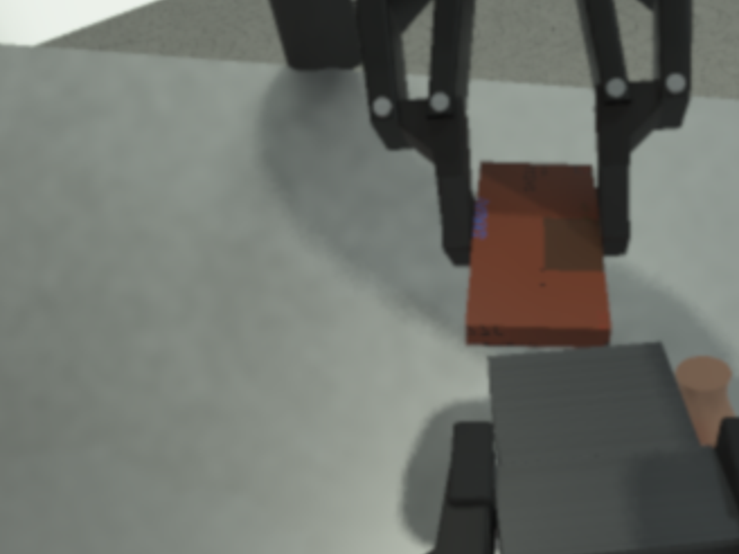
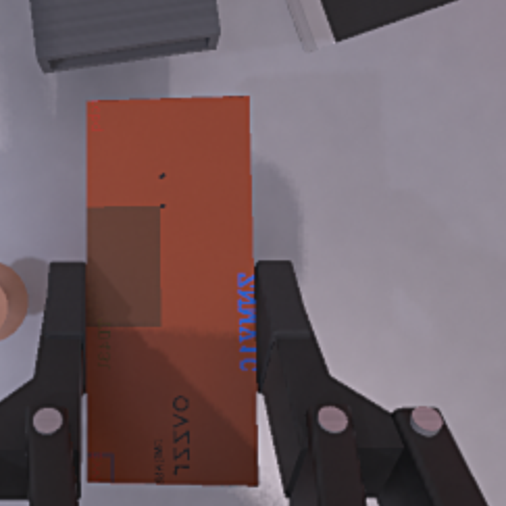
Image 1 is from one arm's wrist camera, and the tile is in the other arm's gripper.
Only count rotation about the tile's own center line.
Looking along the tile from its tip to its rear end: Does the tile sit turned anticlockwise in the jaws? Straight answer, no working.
No
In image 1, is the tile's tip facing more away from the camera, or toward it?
Toward
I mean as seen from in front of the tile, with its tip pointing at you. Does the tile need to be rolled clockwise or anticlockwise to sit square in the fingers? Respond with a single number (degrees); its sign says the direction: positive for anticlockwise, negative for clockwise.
6
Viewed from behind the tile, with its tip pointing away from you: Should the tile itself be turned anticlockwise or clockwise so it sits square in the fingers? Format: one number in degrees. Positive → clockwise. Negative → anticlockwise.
6
